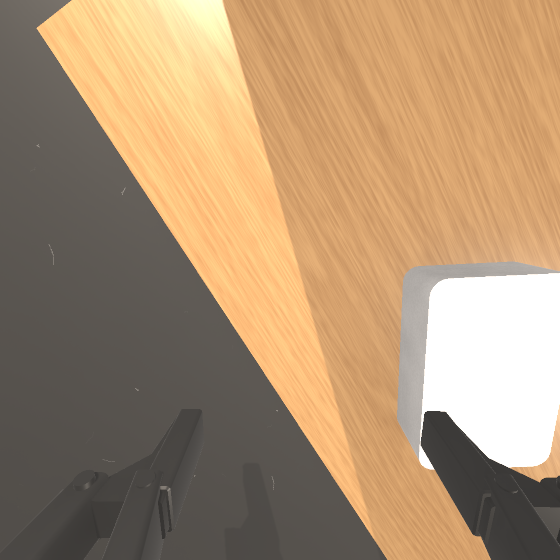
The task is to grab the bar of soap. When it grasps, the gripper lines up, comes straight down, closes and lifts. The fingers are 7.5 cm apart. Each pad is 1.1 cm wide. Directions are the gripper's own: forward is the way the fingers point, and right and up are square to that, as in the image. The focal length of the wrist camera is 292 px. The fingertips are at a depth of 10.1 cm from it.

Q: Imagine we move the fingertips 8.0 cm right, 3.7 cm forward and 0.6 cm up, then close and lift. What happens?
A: It's held firmly, and lifts cleanly.

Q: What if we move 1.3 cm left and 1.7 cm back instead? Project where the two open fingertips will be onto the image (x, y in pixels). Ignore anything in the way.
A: (144, 467) and (403, 470)

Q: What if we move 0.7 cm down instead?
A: (204, 442) and (419, 444)
